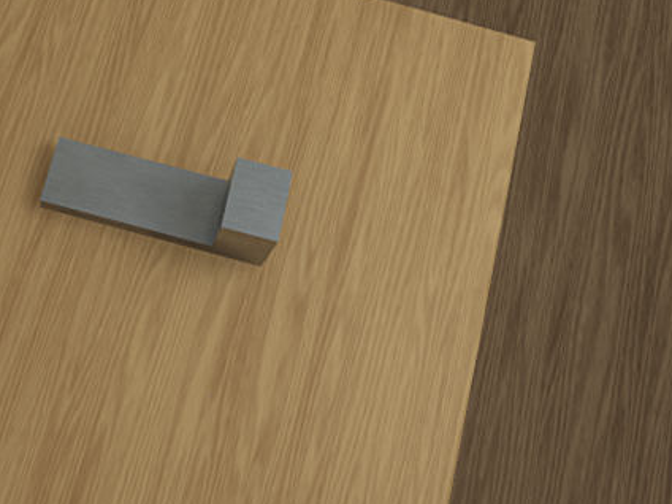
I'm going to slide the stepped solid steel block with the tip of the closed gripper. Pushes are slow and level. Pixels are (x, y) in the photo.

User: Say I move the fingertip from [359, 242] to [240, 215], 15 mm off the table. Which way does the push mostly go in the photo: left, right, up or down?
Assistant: left

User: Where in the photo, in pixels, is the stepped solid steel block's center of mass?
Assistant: [194, 204]

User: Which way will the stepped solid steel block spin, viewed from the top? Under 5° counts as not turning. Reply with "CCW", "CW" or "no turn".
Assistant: no turn
